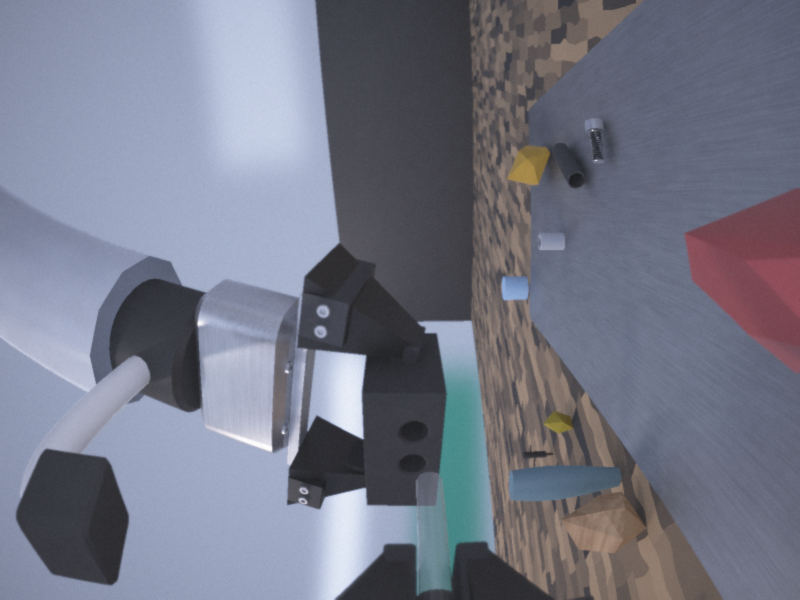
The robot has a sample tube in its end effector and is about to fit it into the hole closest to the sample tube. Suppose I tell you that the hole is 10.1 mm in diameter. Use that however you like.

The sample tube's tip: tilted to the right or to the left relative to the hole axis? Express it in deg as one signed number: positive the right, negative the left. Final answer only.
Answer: 0

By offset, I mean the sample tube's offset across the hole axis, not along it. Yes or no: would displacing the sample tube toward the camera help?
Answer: No

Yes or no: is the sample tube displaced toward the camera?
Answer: Yes

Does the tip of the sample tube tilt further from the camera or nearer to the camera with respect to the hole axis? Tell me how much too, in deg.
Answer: 3° further

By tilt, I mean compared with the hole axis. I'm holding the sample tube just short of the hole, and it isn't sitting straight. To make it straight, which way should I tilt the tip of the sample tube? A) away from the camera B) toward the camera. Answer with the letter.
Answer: B

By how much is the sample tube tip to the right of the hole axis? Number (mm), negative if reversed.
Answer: 4.0

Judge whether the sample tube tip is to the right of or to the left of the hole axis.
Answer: Right

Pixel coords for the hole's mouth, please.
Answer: (414, 433)

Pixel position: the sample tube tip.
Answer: (429, 479)

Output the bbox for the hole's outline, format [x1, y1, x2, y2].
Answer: [400, 422, 428, 443]

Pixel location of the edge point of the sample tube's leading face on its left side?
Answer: (417, 480)

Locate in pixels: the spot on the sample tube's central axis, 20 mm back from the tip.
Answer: (432, 527)

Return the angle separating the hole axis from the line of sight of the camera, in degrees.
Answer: 41

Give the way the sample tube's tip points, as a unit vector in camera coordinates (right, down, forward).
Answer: [0.02, -0.36, 0.93]

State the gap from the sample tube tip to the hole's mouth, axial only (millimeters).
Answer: 24.6

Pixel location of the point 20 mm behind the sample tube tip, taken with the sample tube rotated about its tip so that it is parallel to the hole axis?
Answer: (432, 529)

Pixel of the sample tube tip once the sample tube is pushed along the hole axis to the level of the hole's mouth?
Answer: (425, 430)
